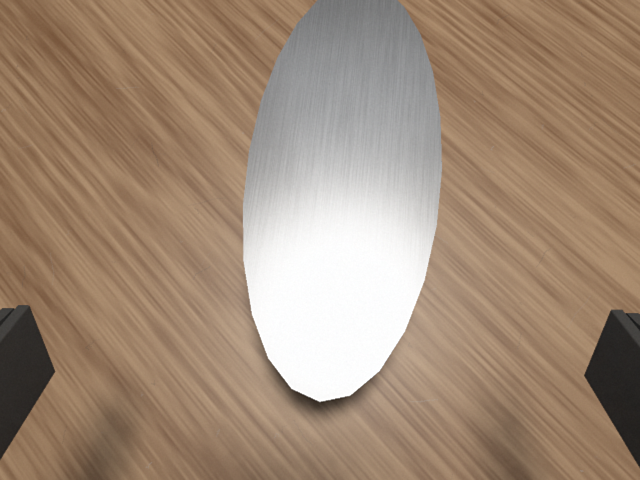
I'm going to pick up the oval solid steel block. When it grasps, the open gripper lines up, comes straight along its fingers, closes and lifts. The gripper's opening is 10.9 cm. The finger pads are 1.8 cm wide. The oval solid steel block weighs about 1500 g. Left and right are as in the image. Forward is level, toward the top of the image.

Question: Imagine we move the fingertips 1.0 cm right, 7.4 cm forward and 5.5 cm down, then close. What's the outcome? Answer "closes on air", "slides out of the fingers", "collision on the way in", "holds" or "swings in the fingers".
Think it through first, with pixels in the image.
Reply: Open fingertips: (193, 146) and (501, 148)
Their height above the table: 1.4 cm
Way in: clear.
The fingers overlap it by 2.9 cm from their tips.
Width at the pads: 6.3 cm
Once gripped, the pads press on it head-on.
Weight: about 1500 g
Center of mass: (343, 177)
The pads can hold that.
Answer: holds

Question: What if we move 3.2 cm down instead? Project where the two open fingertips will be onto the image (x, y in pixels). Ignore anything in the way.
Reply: (110, 354) and (528, 357)

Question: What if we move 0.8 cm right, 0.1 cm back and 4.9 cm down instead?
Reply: (162, 364) and (535, 366)
